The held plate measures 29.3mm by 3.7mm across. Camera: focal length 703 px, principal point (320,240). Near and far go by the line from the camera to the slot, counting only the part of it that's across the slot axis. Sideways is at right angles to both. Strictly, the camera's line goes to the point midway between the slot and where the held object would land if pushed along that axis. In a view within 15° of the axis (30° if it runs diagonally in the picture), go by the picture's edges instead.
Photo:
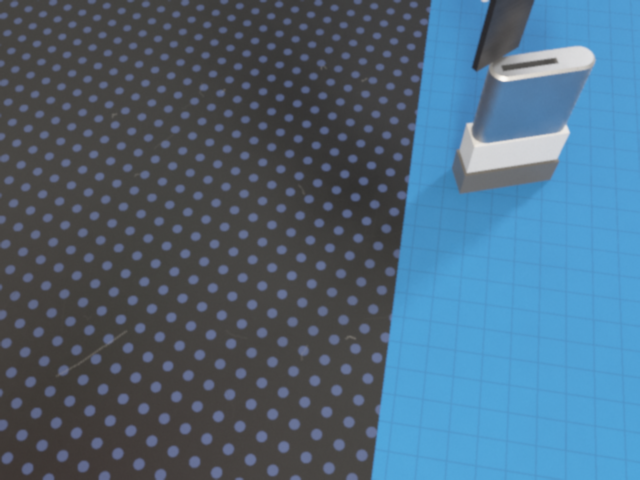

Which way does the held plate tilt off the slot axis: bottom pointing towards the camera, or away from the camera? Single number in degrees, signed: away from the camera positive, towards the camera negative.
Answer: -0.8
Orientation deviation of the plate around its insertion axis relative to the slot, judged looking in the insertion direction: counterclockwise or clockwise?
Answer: counterclockwise
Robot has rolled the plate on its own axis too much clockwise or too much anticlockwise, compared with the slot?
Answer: anticlockwise
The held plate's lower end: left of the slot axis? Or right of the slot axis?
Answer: left
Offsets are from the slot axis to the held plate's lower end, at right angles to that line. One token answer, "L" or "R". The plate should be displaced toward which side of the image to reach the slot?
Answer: R
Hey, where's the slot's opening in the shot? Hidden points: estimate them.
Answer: (529,64)
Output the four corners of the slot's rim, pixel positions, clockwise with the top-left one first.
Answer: (500,65), (556,57), (558,63), (503,71)
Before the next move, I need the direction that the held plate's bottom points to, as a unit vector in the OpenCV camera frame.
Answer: [0.00, 0.48, 0.88]
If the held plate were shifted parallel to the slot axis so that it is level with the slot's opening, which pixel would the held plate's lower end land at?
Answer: (494,60)
